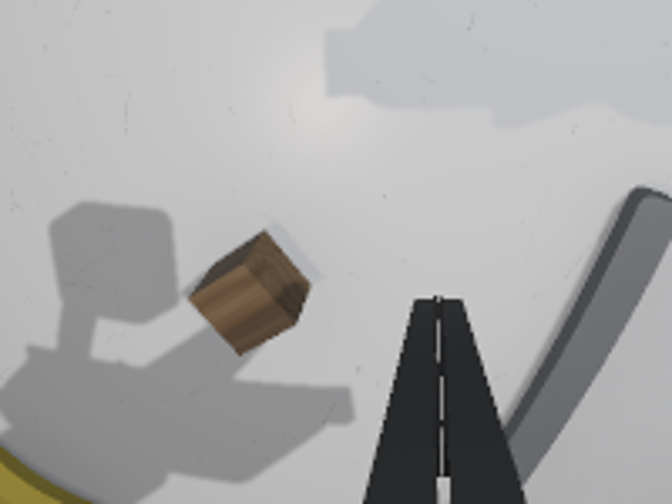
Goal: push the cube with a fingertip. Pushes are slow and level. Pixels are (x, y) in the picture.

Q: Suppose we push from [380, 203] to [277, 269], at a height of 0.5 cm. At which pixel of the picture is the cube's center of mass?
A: [251, 292]

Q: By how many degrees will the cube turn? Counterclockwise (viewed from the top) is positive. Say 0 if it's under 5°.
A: 0
